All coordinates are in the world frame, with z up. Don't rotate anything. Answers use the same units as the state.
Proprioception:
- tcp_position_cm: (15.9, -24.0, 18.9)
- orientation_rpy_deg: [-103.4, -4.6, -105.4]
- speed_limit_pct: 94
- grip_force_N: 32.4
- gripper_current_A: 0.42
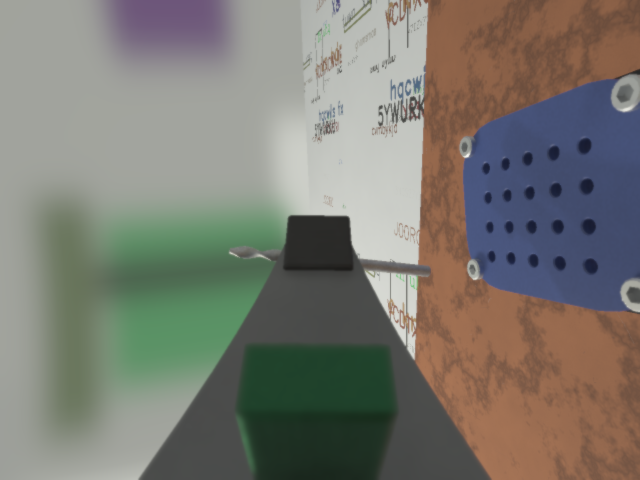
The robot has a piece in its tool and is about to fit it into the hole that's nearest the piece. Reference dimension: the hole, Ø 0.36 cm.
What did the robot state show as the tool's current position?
(15.9, -24.0, 18.9)

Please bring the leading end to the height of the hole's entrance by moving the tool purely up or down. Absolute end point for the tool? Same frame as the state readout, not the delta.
(15.9, -24.0, 16.3)

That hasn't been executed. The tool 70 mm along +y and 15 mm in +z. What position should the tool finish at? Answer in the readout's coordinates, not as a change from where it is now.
(15.9, -17.0, 20.4)
